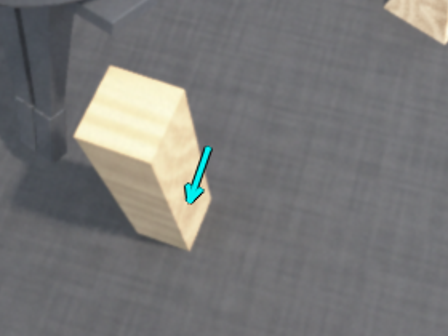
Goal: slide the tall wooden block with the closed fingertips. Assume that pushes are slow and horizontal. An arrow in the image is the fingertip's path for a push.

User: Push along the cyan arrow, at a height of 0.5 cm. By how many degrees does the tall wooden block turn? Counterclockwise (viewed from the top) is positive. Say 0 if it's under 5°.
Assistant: -14
